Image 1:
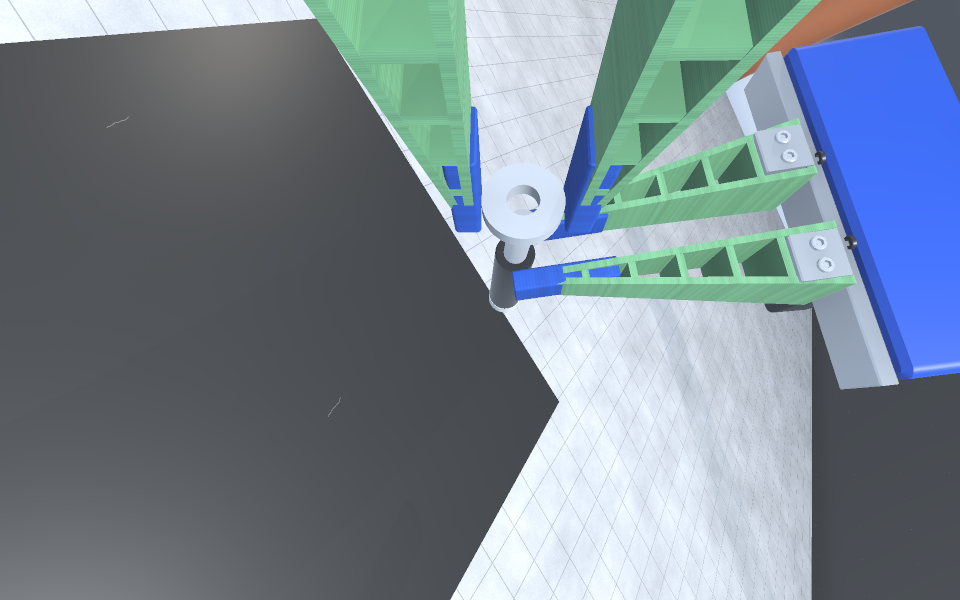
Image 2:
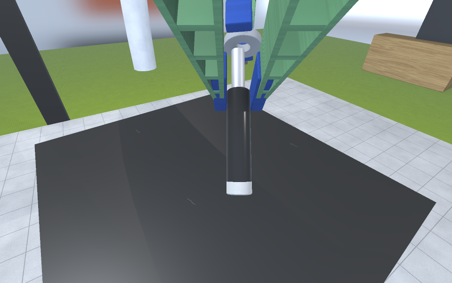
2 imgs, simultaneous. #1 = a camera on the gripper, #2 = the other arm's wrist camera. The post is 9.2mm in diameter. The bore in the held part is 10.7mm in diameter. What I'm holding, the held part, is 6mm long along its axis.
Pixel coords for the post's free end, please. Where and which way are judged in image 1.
(523, 221)
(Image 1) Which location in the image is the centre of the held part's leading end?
(522, 208)
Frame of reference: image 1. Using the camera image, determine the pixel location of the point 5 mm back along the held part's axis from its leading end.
(523, 201)
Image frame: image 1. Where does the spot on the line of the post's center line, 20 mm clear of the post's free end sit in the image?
(530, 192)
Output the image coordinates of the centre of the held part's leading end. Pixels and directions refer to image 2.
(242, 47)
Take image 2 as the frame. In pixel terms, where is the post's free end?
(237, 51)
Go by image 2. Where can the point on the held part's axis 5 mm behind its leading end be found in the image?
(242, 41)
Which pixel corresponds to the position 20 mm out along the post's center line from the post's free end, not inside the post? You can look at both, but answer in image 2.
(237, 25)
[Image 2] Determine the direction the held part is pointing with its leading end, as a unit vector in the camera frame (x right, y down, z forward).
[-0.01, 0.98, -0.21]
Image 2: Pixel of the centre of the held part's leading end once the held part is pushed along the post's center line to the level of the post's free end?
(242, 51)
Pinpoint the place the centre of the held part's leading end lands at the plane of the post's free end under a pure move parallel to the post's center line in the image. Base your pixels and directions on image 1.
(521, 212)
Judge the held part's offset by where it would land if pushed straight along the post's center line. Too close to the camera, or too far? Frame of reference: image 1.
Too far.
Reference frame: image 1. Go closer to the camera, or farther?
Closer.
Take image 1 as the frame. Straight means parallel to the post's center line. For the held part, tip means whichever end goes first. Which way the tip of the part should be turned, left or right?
It should be turned to the left.
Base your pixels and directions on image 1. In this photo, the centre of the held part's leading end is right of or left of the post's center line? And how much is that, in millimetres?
Left, 1 mm
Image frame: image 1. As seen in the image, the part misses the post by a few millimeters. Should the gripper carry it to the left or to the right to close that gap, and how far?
To the right, 1 mm
